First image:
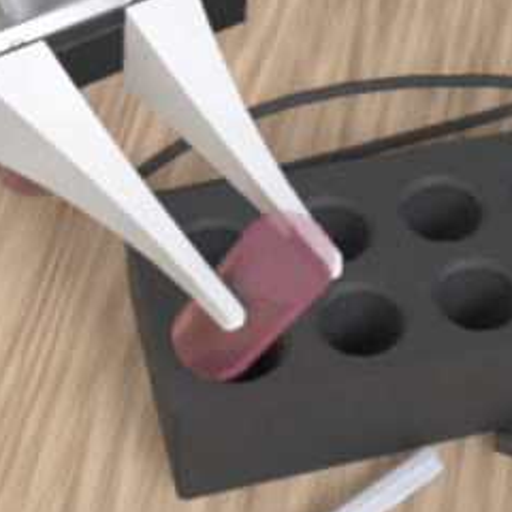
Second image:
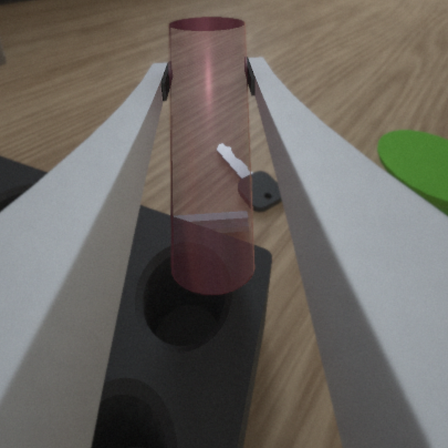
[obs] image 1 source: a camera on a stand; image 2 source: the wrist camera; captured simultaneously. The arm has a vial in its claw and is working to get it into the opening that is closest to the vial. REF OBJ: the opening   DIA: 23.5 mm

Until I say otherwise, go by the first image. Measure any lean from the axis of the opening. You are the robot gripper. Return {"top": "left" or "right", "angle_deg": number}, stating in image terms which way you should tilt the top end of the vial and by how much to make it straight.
{"top": "left", "angle_deg": 15.7}

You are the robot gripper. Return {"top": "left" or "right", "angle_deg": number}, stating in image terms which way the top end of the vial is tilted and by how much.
{"top": "right", "angle_deg": 15.7}
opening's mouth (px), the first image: (240, 343)
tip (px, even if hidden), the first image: (214, 338)
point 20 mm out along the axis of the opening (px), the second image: (181, 242)
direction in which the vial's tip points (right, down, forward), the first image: [-0.35, 0.46, 0.82]
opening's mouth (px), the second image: (183, 289)
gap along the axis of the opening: 8 mm
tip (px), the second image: (213, 268)

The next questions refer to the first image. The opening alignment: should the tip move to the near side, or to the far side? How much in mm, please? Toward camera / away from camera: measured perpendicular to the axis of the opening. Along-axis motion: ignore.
5 mm to the far side

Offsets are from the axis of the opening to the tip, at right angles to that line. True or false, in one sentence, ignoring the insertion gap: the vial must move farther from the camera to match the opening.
True, it must move farther from the camera.
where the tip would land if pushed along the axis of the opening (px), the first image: (214, 358)

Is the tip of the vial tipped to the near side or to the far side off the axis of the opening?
far side

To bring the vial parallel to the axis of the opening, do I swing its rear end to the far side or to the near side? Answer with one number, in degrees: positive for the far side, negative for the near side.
24.4
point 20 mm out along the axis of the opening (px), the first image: (238, 293)
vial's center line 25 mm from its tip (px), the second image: (210, 175)
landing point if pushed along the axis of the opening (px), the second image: (213, 287)
